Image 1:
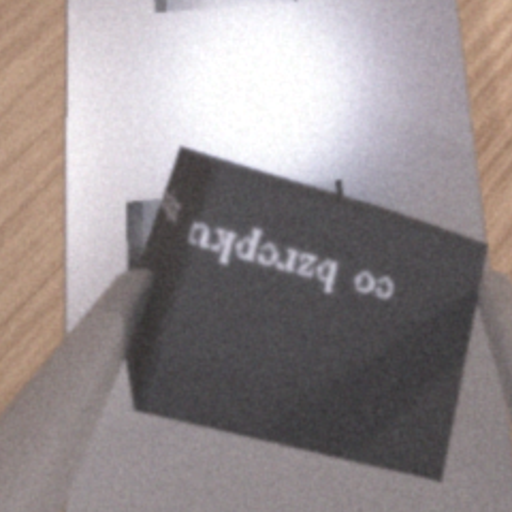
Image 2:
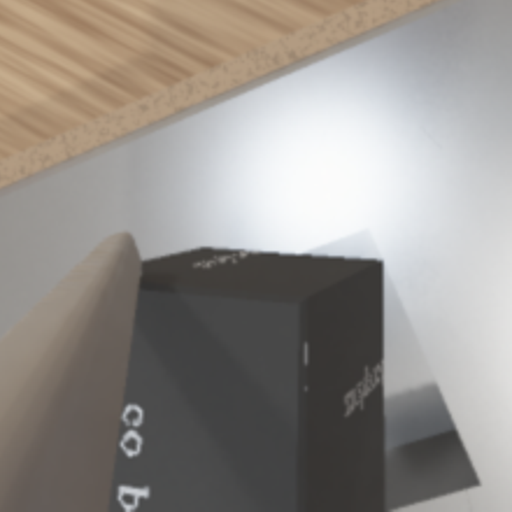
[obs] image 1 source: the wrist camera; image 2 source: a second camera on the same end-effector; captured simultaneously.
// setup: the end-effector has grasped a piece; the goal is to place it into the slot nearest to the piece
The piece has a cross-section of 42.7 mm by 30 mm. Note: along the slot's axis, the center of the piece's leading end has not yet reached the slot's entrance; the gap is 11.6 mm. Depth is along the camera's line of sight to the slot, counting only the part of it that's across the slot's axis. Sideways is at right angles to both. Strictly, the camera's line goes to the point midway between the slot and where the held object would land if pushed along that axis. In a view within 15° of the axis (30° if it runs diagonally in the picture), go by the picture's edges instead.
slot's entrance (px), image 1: [239, 273]
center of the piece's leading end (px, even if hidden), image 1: [260, 260]
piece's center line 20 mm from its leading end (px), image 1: [286, 283]
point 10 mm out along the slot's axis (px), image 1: [237, 286]
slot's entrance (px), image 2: [338, 382]
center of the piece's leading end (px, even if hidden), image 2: [289, 395]
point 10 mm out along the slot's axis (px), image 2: [327, 411]
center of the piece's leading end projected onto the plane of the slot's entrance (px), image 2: [304, 363]
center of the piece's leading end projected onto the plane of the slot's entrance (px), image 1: [261, 247]
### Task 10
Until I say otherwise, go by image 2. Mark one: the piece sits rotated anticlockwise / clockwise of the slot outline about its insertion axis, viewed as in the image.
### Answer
clockwise
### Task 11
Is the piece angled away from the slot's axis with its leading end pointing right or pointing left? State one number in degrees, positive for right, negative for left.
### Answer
+9
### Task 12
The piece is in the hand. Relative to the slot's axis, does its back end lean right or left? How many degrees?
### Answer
9° left
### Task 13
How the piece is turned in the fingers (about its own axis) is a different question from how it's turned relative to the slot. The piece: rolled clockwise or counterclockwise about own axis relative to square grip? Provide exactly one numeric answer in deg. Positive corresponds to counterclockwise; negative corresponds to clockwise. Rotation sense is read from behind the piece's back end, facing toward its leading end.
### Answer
-17
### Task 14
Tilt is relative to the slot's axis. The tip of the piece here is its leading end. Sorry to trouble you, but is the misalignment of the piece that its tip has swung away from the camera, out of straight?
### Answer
Yes
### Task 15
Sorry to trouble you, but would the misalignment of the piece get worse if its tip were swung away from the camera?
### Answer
Yes
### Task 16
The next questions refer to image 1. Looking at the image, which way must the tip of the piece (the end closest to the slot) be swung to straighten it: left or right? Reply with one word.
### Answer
right
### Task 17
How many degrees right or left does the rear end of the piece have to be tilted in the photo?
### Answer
13° left.
